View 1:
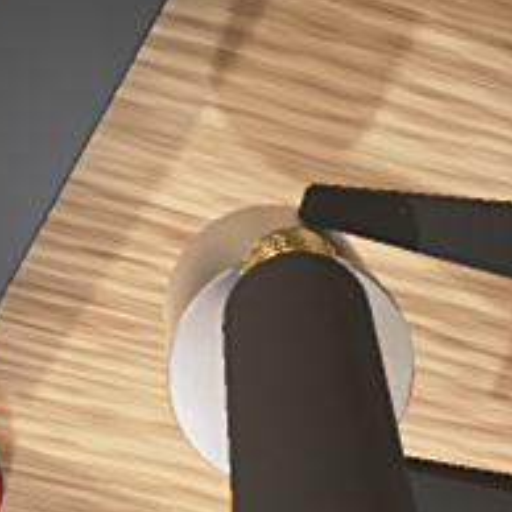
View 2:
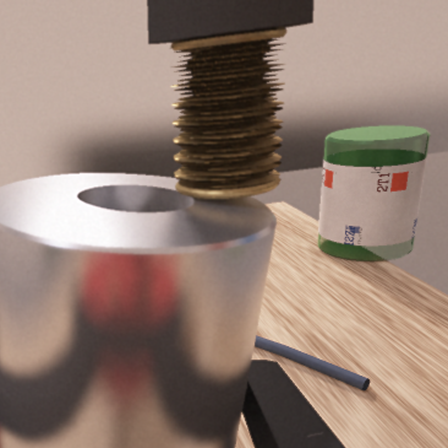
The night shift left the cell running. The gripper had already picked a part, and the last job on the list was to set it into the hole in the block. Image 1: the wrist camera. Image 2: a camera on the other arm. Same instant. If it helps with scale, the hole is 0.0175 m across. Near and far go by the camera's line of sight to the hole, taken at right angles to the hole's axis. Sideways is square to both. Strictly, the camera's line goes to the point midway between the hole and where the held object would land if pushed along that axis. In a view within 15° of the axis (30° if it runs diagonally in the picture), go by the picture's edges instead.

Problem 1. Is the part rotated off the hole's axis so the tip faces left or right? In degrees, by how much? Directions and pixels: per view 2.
Right, 7°

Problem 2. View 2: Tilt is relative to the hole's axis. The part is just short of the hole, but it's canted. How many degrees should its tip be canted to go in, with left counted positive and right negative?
+7°

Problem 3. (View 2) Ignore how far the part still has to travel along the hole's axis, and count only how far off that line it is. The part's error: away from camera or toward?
Away from the camera.
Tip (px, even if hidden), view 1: [290, 274]
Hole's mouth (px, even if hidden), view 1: [279, 362]
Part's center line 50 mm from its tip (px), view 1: [308, 411]
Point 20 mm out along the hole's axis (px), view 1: [292, 400]
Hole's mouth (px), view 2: [134, 197]
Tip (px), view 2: [226, 187]
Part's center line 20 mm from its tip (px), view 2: [227, 44]
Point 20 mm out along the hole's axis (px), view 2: [145, 49]
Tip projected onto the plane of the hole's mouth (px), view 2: [225, 193]
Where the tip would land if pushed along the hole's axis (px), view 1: [289, 272]

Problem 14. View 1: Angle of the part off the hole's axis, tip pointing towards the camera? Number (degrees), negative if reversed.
5

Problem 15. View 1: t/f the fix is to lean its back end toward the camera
true
